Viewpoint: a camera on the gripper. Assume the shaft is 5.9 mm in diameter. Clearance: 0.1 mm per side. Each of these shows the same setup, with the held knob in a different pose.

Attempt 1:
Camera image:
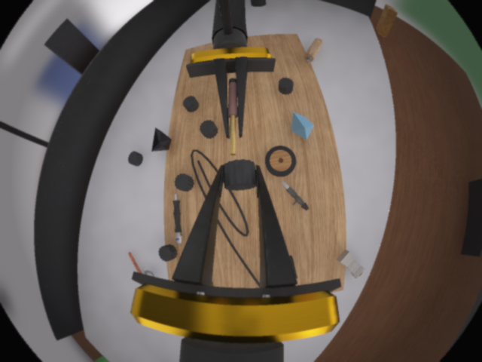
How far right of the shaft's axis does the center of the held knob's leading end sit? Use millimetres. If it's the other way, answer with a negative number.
6

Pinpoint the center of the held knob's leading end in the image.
(239, 165)

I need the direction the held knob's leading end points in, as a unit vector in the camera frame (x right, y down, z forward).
[-0.07, -0.96, 0.28]

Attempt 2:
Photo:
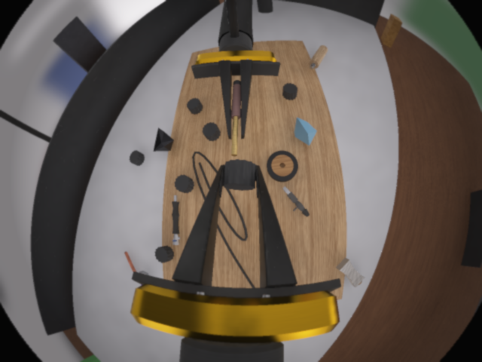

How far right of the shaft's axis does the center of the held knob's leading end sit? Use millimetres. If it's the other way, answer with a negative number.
6

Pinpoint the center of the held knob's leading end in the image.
(240, 165)

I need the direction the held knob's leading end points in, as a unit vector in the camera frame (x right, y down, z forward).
[0.07, -0.96, 0.27]

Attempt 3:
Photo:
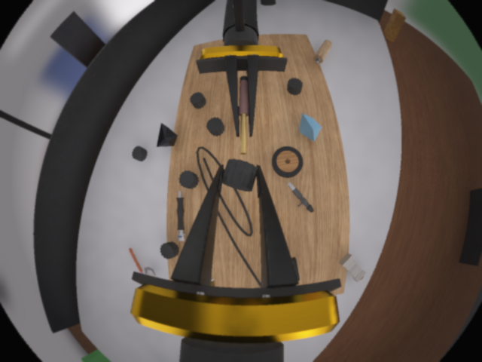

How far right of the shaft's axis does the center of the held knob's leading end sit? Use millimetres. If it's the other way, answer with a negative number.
0

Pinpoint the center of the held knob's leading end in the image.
(242, 165)

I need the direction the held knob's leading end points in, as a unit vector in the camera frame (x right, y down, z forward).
[0.29, -0.93, 0.22]

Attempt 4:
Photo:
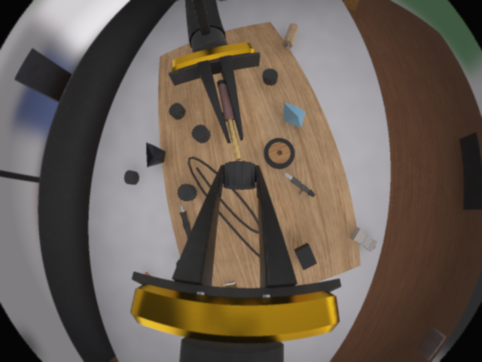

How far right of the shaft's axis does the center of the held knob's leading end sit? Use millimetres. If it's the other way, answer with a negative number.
0

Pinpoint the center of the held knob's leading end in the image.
(240, 165)

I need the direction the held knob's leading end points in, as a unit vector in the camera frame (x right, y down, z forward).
[0.02, -0.98, 0.21]

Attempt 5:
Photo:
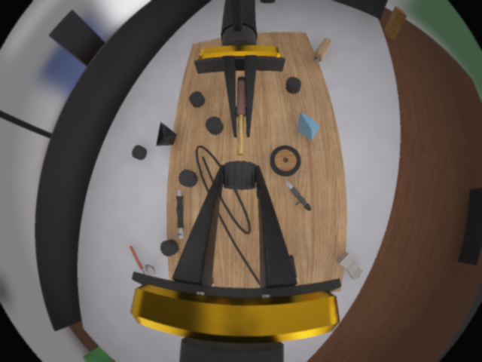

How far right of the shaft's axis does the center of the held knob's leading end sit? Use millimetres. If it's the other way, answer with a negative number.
0

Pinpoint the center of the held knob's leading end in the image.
(240, 165)

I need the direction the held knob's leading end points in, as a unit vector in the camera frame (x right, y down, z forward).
[0.02, -0.98, 0.21]

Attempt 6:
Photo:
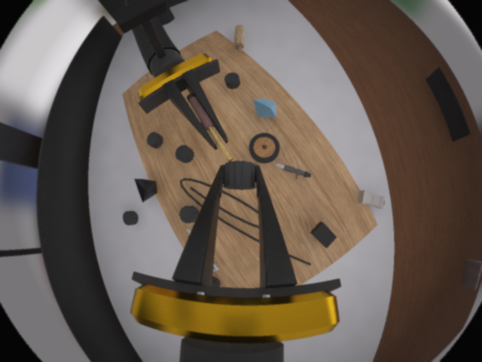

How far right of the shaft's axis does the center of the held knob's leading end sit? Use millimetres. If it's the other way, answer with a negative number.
6

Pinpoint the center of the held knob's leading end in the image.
(240, 165)

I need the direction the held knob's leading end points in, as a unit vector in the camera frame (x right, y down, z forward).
[0.02, -0.98, 0.21]

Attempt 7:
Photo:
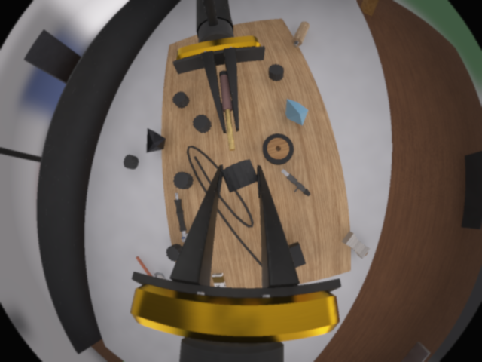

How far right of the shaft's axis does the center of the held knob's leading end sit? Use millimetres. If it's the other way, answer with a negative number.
1

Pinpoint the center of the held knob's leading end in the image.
(235, 165)

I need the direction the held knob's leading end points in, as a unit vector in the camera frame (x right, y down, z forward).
[-0.38, -0.92, 0.07]
